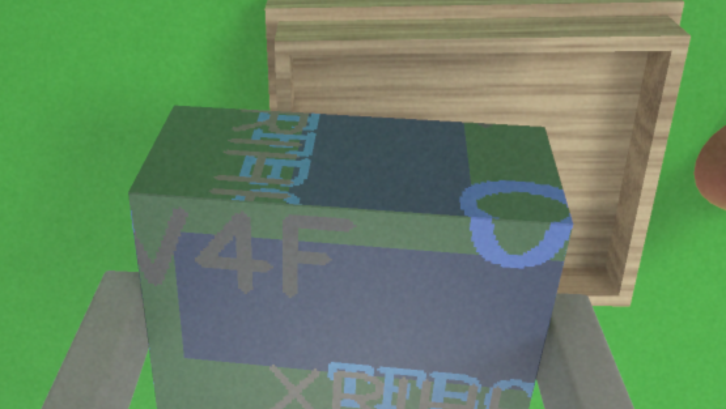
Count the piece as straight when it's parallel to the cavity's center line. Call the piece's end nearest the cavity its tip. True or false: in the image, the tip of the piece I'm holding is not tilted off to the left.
True

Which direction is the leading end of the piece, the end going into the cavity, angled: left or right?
right

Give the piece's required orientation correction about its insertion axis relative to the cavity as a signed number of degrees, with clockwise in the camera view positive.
-2.1°

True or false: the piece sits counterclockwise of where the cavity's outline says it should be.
False.

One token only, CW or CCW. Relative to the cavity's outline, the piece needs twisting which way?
CCW

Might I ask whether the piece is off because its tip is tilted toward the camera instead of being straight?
Yes

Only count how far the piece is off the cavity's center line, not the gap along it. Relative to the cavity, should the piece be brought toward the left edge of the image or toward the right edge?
It should be brought toward the right edge.

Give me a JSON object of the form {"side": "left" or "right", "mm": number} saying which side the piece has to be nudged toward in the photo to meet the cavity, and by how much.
{"side": "right", "mm": 18}

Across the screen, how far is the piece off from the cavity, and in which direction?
18 mm to the left
